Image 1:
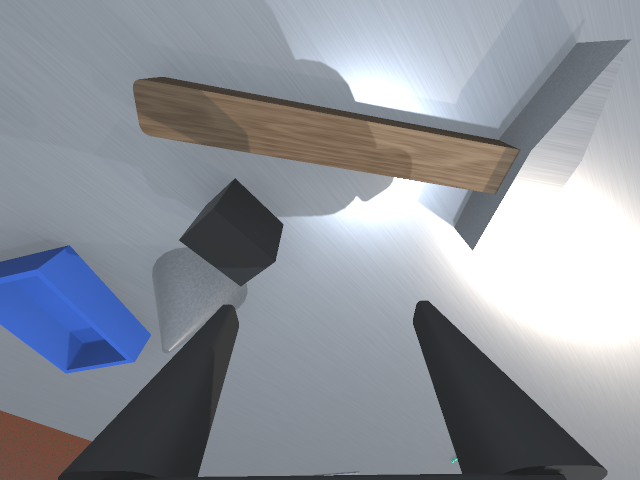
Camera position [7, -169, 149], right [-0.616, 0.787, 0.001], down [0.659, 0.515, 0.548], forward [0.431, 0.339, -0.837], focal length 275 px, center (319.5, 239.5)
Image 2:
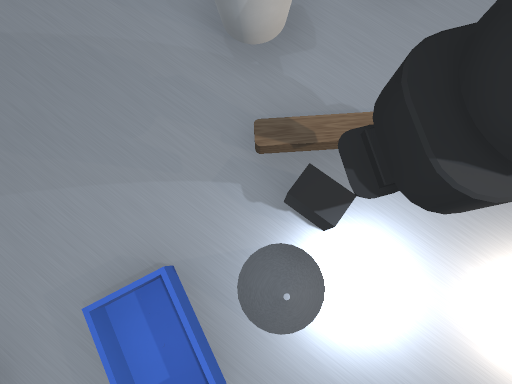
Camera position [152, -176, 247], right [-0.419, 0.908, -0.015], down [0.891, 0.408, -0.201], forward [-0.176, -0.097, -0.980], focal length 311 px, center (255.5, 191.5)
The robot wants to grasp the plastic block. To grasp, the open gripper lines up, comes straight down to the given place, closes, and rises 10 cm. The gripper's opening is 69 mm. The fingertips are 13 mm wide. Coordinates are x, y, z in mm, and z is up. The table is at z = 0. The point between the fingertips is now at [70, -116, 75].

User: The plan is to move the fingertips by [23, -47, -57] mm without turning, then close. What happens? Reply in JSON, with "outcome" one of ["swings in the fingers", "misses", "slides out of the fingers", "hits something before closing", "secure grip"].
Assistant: {"outcome": "secure grip"}

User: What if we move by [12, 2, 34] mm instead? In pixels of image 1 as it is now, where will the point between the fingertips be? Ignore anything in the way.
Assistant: [307, 421]

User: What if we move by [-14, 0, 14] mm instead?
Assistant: [353, 324]

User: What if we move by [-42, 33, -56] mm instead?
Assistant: [420, 215]

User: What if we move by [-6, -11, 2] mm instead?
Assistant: [312, 295]

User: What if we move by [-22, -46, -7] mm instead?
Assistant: [255, 197]

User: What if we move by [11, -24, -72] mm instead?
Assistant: [280, 212]

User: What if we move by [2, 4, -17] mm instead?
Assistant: [329, 290]
